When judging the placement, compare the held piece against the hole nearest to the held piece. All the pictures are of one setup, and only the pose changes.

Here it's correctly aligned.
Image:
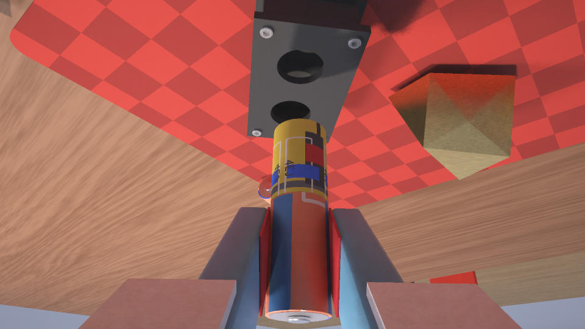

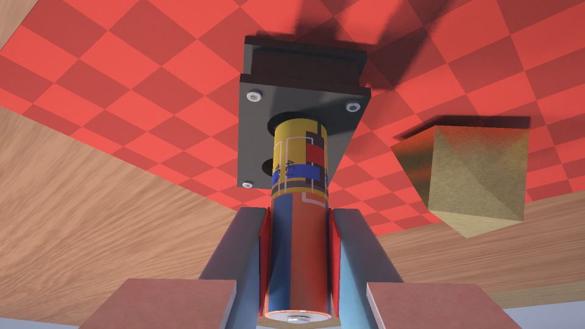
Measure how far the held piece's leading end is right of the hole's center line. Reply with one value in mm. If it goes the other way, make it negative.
3.2
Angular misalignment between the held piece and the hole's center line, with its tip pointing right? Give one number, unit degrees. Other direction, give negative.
0
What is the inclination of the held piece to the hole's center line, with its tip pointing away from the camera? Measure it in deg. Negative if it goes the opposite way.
0
